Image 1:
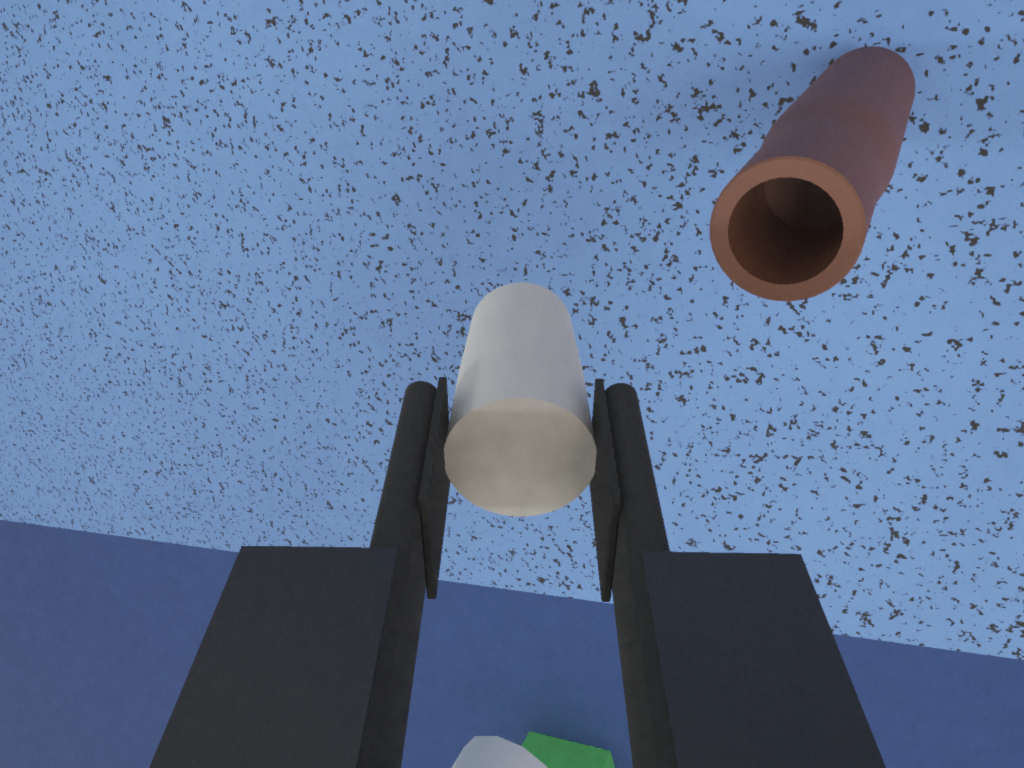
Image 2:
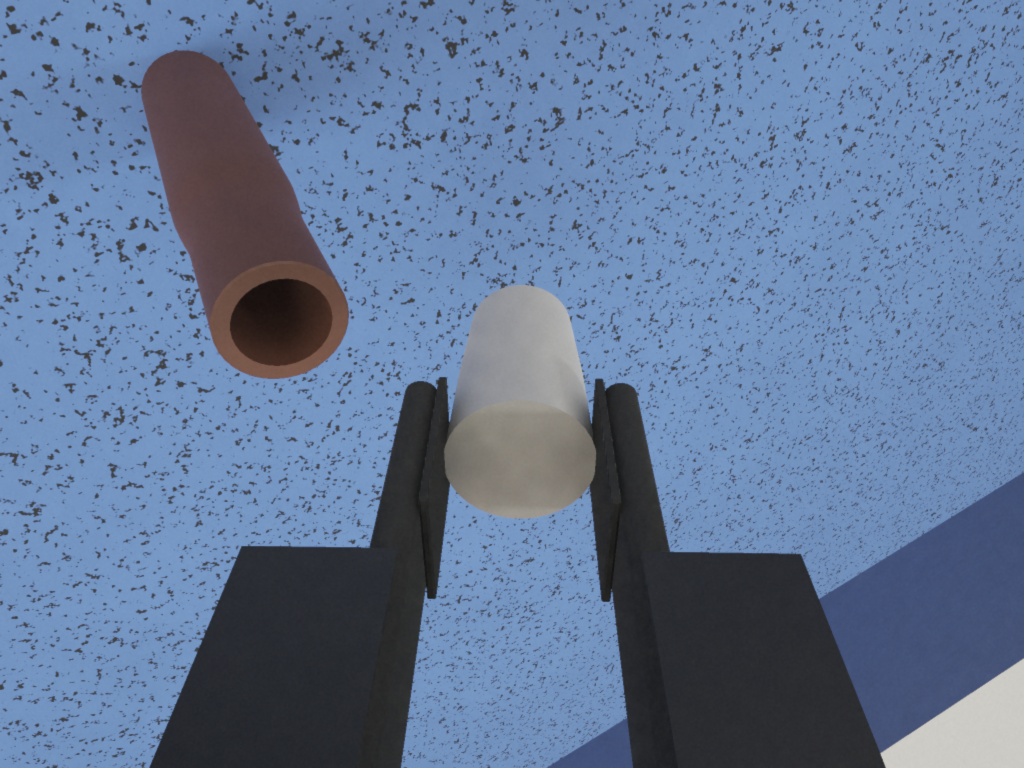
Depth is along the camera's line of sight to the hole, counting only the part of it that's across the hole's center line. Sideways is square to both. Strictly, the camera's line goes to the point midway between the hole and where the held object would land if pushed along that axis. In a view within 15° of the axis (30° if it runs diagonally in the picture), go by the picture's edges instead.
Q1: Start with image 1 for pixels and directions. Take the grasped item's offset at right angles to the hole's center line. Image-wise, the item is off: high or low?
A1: Low
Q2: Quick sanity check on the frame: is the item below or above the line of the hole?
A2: Below
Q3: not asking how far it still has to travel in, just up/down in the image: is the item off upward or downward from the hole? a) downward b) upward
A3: a
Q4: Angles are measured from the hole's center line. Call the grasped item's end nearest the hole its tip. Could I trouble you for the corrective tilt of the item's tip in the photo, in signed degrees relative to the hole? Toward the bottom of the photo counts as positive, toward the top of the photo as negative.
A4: +4°
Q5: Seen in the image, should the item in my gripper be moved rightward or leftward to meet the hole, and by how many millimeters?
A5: Rightward, 31.6 mm
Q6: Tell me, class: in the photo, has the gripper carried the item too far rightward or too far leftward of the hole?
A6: It has carried it too far leftward.
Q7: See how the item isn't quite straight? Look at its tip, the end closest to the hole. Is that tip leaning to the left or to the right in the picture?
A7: Left
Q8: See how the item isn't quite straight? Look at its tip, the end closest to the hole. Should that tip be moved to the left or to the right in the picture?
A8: Right
